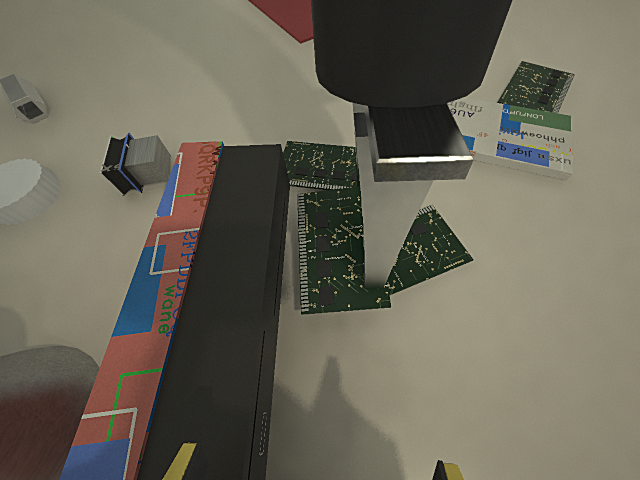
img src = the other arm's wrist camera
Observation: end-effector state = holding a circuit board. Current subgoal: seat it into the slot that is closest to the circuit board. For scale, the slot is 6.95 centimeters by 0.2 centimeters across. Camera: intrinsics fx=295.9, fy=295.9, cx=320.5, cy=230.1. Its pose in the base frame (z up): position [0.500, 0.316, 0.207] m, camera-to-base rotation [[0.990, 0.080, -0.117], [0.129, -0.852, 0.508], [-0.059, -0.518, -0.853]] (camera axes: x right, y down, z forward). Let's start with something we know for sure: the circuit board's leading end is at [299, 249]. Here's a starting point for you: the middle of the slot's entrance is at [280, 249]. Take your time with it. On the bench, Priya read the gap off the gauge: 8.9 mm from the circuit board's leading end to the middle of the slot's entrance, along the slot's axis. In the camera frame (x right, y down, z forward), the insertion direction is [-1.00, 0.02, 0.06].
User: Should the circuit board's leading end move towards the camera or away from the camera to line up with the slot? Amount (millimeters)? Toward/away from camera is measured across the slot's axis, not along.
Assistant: Hard to tell from this view: probably between 10.0 mm towards and 2.0 mm away. A closer look or another angle would help.

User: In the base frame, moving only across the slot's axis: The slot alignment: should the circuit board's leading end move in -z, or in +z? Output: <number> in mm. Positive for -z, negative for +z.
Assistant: -7.0

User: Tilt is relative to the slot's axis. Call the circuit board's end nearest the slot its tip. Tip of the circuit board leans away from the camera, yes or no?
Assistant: Yes

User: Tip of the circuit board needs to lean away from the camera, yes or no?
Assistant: No

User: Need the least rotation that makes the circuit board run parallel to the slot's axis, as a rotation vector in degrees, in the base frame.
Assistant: [-1, 5, -3]

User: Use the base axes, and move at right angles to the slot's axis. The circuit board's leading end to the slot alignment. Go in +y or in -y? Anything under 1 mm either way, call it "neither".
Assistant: -y

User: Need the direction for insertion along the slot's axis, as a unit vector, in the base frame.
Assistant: [-0.99, -0.12, 0.00]

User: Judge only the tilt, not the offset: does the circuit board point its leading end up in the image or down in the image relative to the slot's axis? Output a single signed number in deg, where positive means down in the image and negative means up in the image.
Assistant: 5

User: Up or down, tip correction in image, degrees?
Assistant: Up 5°

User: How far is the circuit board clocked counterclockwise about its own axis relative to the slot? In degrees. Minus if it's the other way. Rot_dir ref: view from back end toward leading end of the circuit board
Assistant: 9

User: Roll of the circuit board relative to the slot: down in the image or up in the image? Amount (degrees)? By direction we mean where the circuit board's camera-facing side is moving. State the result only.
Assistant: 9° down

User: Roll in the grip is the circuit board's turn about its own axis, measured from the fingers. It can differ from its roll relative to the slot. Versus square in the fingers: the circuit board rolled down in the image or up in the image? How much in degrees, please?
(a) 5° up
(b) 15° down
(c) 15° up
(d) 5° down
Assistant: b

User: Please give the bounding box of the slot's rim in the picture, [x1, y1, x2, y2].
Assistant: [273, 196, 285, 314]

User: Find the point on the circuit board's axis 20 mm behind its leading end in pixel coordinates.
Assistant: [335, 245]

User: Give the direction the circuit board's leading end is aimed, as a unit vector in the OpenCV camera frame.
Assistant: [-0.99, 0.11, 0.11]

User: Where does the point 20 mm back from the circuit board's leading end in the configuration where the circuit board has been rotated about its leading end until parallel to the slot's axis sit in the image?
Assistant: [335, 248]

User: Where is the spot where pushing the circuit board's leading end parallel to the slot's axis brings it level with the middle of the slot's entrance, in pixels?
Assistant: [283, 249]
